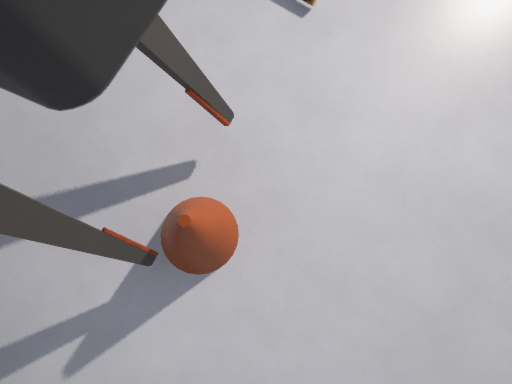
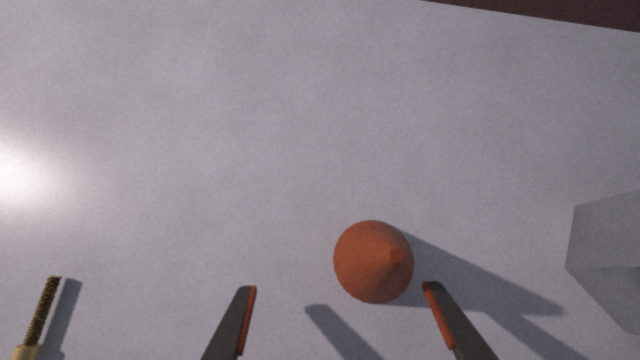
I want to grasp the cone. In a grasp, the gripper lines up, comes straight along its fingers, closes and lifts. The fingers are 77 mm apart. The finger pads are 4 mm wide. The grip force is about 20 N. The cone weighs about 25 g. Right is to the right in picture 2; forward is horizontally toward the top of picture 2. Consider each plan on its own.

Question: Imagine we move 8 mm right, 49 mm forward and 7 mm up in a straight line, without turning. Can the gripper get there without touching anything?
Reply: Yes.

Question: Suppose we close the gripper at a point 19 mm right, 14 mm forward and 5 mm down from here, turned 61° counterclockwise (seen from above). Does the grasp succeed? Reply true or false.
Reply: true

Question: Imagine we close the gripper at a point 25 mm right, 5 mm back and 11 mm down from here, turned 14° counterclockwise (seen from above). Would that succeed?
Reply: No.
